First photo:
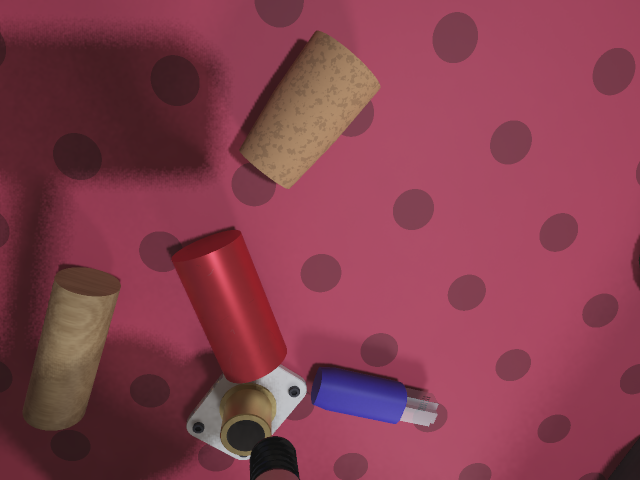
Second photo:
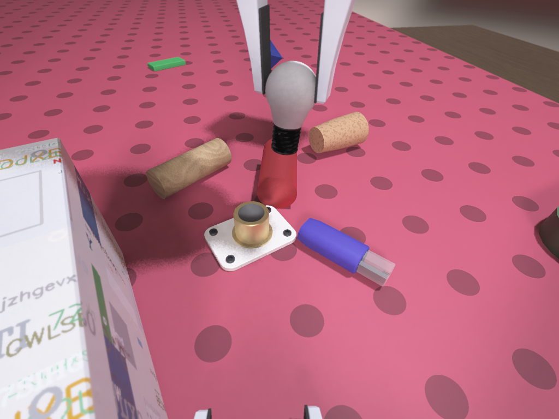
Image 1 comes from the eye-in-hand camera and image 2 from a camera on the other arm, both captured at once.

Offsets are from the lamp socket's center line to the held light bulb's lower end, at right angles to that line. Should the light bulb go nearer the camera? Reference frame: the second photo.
Yes
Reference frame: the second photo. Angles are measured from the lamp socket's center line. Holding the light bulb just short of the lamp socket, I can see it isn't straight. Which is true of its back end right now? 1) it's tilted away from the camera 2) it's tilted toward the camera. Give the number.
1
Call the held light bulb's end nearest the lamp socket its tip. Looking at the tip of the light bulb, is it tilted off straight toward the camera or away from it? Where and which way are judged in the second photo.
Toward
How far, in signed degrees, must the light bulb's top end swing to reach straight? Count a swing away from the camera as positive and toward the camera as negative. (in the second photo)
-3°
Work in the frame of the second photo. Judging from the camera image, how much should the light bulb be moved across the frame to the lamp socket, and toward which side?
18 mm toward the left
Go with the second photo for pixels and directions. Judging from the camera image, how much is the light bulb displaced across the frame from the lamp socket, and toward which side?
18 mm toward the right
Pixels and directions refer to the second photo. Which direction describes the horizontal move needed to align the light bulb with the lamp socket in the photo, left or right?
Left
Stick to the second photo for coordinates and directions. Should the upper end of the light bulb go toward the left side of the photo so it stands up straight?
Yes
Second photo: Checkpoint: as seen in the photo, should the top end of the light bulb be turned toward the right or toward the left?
left
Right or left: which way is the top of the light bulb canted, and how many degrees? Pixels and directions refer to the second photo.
Right, 5 degrees
